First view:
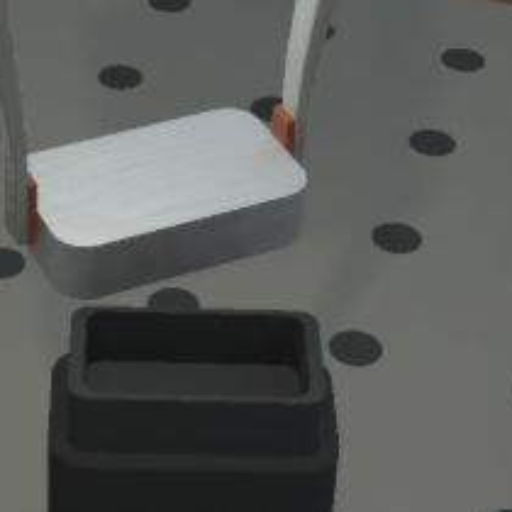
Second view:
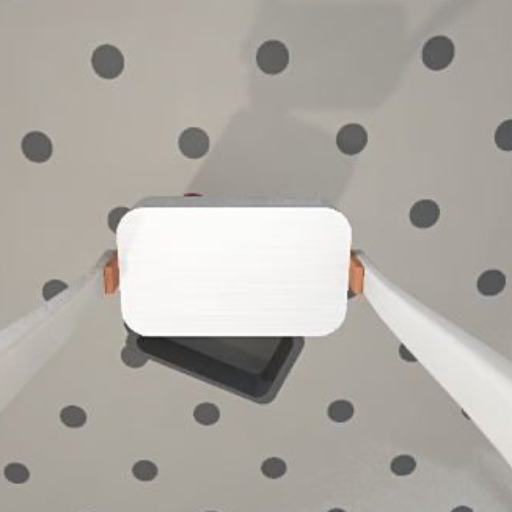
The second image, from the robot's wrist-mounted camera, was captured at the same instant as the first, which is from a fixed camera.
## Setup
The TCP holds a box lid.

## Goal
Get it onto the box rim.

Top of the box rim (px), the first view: [195, 353]
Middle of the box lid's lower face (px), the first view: [158, 226]
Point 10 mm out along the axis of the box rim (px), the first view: [198, 315]
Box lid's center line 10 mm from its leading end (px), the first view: [159, 189]
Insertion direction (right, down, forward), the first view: [-0.03, 0.86, 0.52]
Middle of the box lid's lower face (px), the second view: [234, 256]
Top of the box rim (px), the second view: [215, 342]
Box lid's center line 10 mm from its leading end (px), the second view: [234, 268]
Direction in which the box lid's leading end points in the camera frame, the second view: [0.00, -0.28, 0.96]
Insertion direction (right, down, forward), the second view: [0.00, -0.28, 0.96]
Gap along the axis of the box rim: 9 mm
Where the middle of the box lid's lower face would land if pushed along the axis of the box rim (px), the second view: [234, 247]
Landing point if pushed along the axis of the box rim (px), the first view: [156, 257]

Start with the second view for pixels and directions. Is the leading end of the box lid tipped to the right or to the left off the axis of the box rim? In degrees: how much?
0.0°

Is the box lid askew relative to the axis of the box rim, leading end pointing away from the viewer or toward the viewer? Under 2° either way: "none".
none

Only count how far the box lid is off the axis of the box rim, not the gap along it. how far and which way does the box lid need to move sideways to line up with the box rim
4 mm left

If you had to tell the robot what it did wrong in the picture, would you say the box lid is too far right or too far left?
I'd say it's too far right.

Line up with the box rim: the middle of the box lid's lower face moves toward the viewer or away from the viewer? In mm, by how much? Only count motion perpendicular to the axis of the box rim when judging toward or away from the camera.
Away, 32 mm

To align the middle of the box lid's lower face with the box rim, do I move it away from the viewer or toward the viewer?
Away

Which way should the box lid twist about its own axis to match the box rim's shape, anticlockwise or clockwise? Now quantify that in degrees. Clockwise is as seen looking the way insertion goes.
Clockwise, 25.0°

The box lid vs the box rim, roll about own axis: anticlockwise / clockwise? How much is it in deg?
Anticlockwise, 25.0°
